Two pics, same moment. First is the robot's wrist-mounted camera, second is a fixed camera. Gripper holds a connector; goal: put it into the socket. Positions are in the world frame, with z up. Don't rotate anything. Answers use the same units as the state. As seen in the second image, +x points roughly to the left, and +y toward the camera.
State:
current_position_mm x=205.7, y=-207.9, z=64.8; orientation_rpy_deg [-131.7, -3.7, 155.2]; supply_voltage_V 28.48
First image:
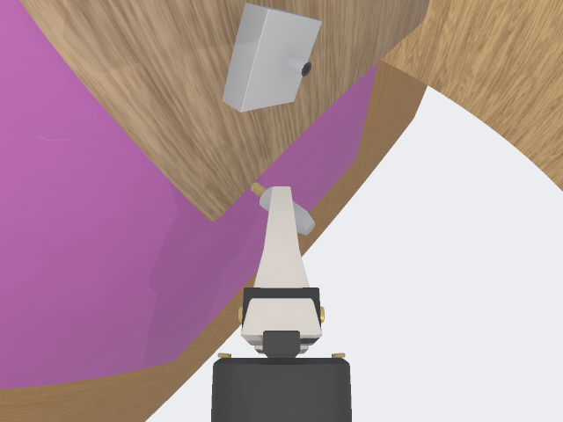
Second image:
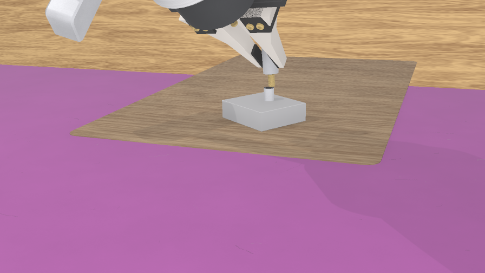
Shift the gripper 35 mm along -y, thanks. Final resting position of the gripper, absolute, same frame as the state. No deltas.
x=205.7, y=-242.9, z=64.8
